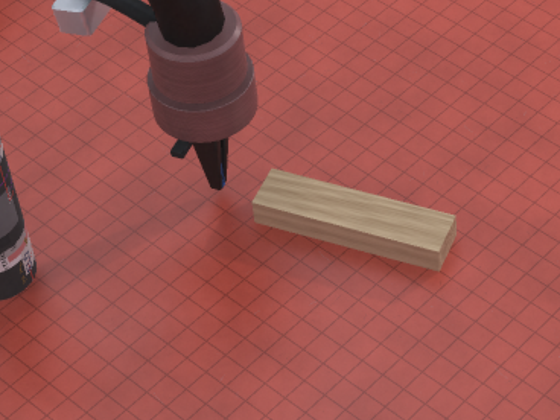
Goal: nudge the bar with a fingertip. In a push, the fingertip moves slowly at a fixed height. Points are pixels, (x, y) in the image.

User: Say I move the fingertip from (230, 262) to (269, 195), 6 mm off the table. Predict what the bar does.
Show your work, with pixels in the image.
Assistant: In the image, it goes mostly up.
The center of mass is at (354, 219).
The push's line passes left of the center of mass.
Pushing up, left of the center of mass, turns it clockwise.
Answer: It slides, and turns clockwise by about 15° (seen from above).
